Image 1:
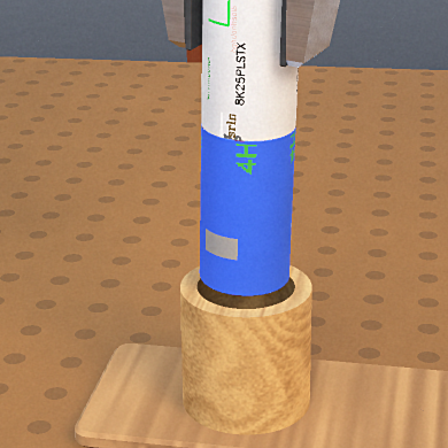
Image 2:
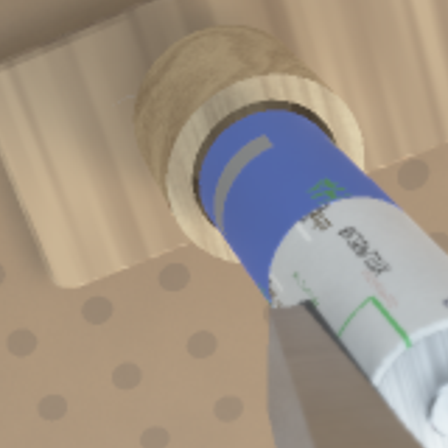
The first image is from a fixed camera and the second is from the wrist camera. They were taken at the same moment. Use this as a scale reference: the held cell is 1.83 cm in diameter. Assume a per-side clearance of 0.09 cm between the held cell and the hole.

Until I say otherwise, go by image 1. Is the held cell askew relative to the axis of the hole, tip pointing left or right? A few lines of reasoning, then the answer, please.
Tip at (244, 275)
50 mm back along its center line: (250, 40)
If it were straight, that would be at (243, 38)
The difference has a component of 7.3 px right
At about 5.3 px/mm, that's 7.3 / 5.3 = 1.4 mm
Its back end leans asin(1.4 / 50) = 2° that way, so its tip points left
Answer: Left

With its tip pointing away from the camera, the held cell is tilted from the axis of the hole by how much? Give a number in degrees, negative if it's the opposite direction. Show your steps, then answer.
If it were straight, the held cell would be seen about 63° from end-on
It's seen about 62° from end-on
Its back end leans 63 - 62 = 1° toward the camera, so its tip points away from the camera
Answer: 1
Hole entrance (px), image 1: (245, 286)
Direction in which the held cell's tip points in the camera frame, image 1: [-0.01, 0.92, 0.40]
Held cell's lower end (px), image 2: (265, 175)
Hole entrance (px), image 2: (265, 172)
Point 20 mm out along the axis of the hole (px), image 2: (305, 225)
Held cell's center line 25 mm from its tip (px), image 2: (324, 246)
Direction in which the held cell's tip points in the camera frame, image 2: [-0.08, -0.47, 0.88]
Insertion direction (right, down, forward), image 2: [-0.05, -0.47, 0.88]
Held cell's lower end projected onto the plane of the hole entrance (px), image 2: (262, 170)
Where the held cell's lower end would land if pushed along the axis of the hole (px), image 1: (244, 285)
